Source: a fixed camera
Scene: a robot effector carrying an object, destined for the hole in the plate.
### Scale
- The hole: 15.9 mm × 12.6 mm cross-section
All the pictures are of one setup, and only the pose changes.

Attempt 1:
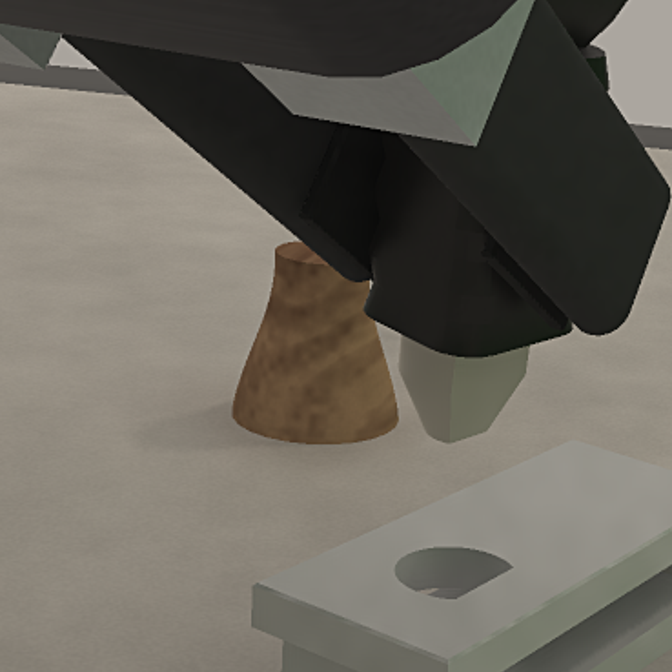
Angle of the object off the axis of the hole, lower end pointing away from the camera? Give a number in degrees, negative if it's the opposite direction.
5
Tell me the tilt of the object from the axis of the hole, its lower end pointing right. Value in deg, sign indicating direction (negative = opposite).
-2
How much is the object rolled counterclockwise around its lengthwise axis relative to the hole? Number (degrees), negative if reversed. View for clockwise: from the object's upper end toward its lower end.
-9
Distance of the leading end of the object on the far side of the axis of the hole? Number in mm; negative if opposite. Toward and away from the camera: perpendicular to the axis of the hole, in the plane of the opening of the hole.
-6
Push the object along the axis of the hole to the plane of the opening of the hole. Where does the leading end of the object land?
(443, 592)
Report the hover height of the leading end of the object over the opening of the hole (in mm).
22

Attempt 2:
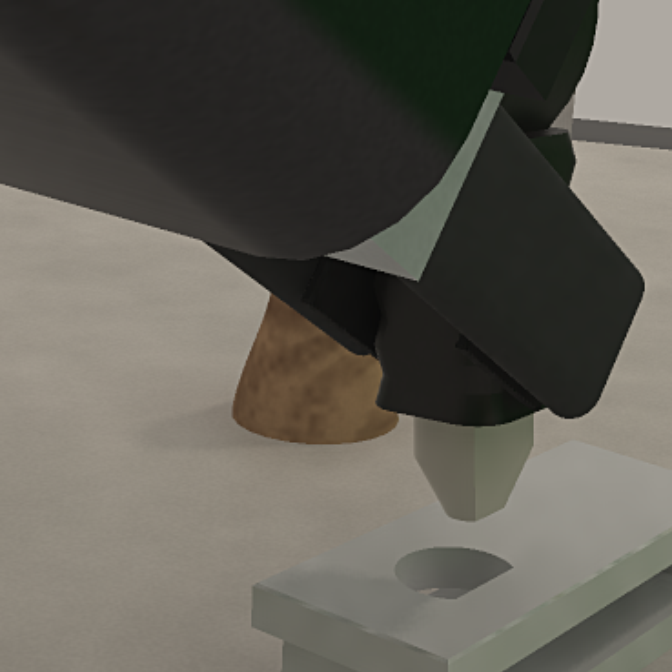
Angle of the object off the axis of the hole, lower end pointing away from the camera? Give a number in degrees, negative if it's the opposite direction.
-3
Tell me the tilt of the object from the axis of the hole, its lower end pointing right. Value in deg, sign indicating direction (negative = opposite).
4
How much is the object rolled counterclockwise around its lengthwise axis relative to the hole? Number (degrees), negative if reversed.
0
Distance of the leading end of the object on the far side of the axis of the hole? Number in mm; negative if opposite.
-2
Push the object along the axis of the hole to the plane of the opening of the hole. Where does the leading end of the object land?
(470, 580)
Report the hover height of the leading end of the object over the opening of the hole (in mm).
10

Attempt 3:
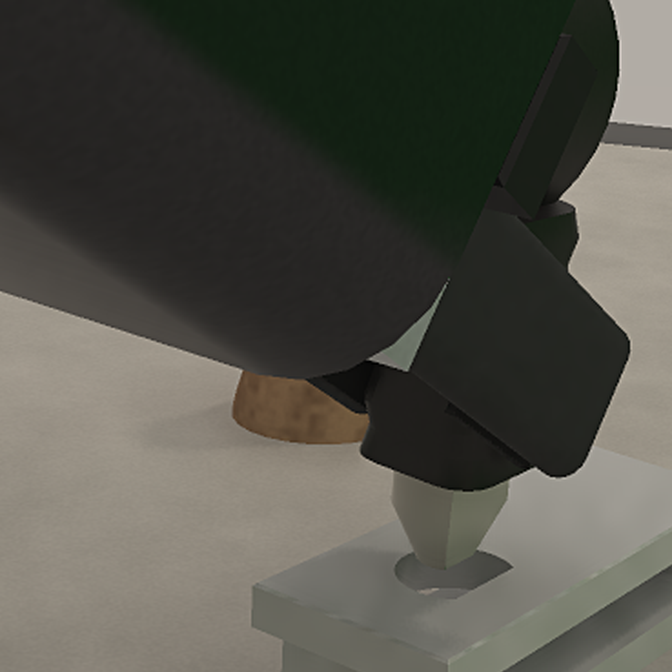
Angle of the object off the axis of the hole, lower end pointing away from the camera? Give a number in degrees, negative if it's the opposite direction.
1
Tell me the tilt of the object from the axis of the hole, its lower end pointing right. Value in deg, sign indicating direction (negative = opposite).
-2
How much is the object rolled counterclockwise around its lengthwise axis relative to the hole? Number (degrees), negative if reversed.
0
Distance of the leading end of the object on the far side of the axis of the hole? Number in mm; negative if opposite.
2
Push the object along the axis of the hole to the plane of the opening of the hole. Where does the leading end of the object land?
(444, 564)
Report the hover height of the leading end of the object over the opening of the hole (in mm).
1

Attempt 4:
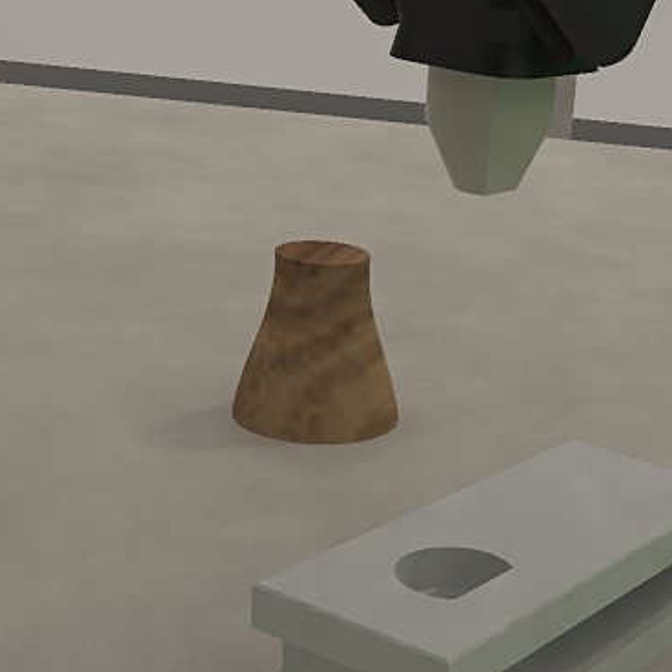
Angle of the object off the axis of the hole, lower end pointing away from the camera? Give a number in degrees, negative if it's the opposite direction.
0
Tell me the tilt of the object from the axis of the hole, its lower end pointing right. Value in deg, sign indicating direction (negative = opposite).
0
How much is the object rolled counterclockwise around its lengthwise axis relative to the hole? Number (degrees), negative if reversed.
0
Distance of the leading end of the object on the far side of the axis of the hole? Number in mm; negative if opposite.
0
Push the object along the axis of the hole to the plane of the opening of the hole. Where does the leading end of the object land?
(456, 572)
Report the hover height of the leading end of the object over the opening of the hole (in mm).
50

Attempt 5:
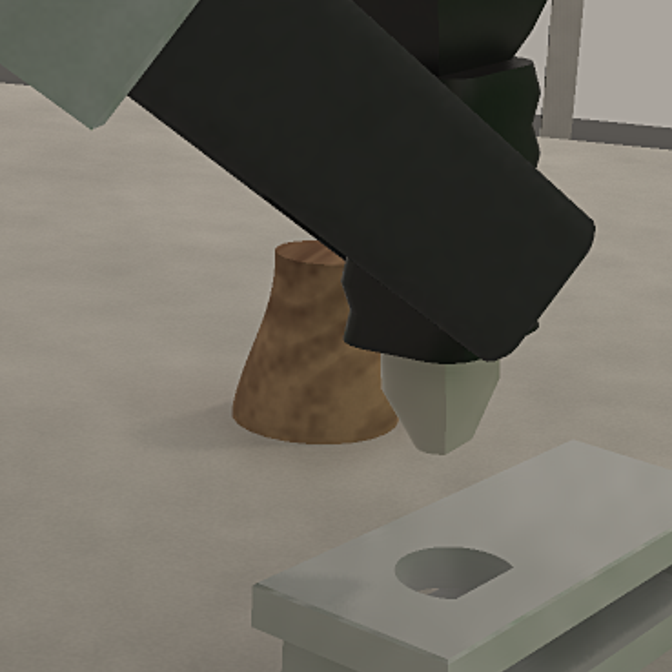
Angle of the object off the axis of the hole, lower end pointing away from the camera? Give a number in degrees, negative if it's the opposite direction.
1
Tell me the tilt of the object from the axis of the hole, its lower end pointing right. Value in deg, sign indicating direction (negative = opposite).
5
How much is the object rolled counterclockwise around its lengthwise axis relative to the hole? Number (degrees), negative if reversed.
4
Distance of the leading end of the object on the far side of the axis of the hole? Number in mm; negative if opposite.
2
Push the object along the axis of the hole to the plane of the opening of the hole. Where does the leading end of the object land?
(435, 564)
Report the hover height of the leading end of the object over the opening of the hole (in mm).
17

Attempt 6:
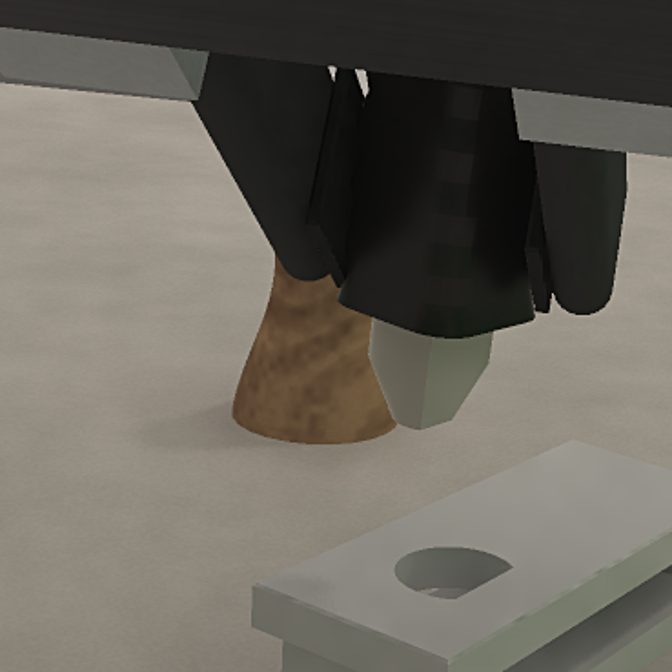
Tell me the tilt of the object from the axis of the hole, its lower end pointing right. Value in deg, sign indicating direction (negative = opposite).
-3
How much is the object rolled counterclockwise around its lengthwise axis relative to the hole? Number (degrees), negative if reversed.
-1
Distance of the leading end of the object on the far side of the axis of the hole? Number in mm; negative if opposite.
3
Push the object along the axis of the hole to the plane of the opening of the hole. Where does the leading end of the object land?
(413, 561)
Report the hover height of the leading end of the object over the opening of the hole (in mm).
20

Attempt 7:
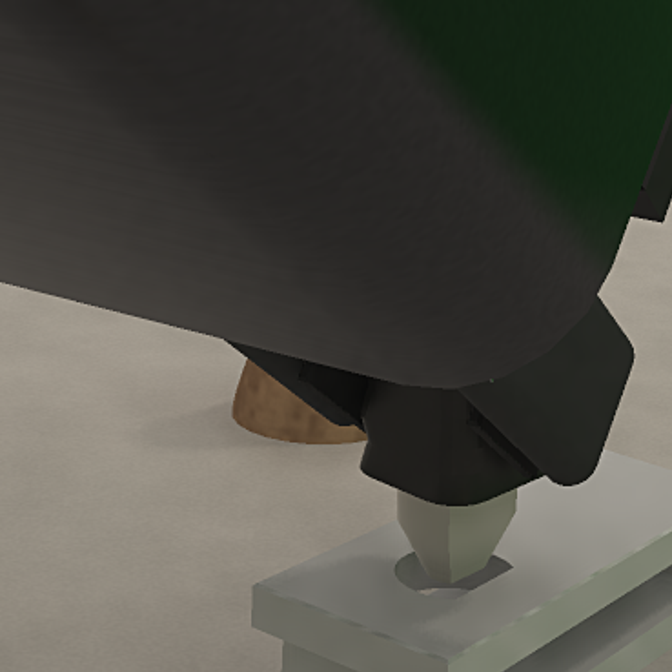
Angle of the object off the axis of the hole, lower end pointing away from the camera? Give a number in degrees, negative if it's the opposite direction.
2
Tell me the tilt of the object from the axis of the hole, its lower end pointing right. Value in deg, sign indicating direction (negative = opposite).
2
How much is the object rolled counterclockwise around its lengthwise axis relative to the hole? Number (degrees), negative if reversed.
-6
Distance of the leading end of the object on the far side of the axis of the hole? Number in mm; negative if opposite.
0
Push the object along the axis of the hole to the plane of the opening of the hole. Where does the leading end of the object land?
(455, 572)
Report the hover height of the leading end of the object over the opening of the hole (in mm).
0

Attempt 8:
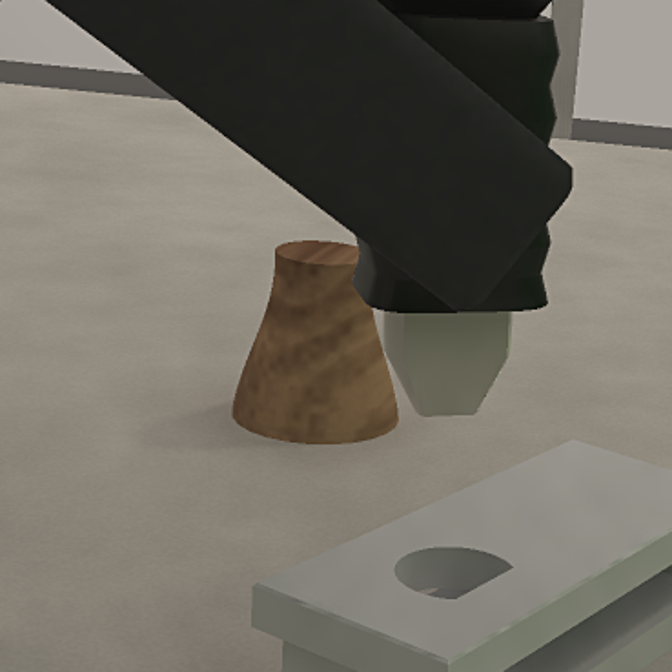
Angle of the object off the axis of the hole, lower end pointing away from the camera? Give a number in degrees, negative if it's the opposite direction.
-1
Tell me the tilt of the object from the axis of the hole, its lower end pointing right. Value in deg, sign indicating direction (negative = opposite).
2
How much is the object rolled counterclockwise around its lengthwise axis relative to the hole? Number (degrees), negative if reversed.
-40
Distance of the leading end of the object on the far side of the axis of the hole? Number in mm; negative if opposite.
-3
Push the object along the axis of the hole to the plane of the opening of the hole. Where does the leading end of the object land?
(433, 580)
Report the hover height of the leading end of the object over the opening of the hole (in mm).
23
